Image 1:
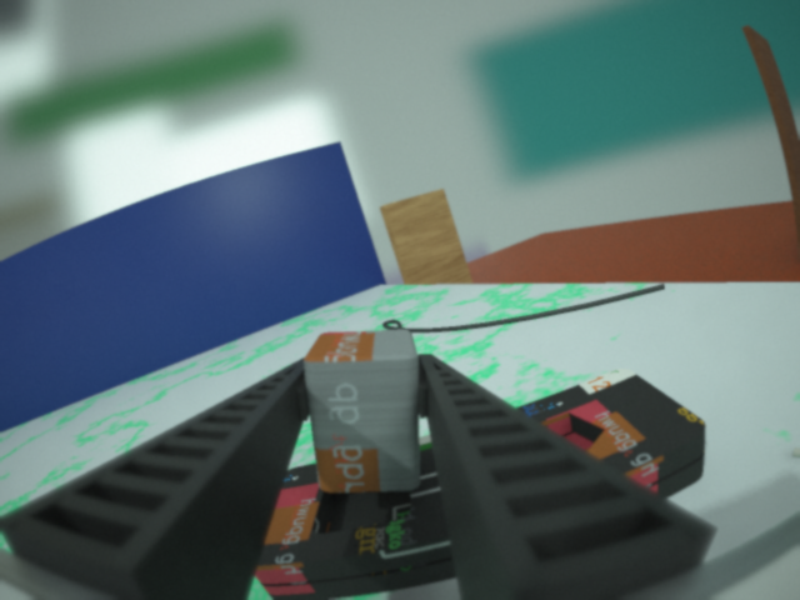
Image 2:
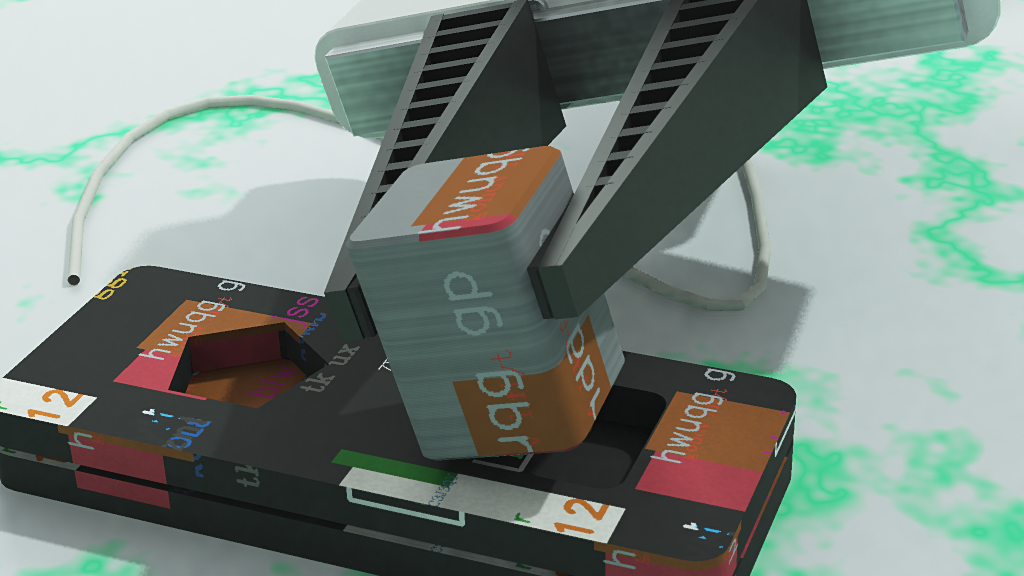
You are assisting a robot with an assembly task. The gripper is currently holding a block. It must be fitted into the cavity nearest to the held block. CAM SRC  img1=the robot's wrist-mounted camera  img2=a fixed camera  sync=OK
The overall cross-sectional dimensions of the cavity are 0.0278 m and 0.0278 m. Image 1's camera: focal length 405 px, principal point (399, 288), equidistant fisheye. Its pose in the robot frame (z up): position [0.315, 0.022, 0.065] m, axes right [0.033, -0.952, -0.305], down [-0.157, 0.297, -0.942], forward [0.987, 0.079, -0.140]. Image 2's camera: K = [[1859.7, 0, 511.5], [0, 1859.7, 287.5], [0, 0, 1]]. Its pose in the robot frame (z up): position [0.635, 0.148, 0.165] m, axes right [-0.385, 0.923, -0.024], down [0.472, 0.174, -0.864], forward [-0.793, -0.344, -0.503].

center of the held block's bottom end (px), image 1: (370, 467)
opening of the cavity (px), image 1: (363, 496)
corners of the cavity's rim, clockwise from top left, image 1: (326, 478), (409, 459), (411, 516), (310, 535)
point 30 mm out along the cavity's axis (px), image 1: (324, 407)
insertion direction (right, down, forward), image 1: [0.31, 0.94, 0.14]
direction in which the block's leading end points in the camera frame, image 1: [0.03, 0.99, 0.13]
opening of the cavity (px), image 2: (562, 425)
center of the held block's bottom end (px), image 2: (526, 409)
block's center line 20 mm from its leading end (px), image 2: (488, 298)
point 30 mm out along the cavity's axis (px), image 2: (560, 260)
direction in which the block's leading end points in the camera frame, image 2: [0.29, 0.87, 0.41]
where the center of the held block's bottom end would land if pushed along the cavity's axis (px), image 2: (527, 440)
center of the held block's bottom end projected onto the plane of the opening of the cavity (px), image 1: (377, 482)

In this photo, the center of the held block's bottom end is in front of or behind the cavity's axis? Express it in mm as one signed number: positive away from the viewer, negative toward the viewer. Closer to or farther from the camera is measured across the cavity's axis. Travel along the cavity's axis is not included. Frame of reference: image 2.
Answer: -3.9

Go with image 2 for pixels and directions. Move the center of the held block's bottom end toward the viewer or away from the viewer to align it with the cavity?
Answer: away

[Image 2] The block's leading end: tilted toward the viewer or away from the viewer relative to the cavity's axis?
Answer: toward

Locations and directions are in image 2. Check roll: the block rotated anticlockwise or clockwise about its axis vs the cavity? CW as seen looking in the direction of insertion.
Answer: anticlockwise

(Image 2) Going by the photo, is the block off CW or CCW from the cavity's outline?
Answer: It's off 3° CCW.

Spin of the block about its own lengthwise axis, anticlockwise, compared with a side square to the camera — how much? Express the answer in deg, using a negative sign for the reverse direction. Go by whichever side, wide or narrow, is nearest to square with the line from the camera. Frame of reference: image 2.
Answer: -28
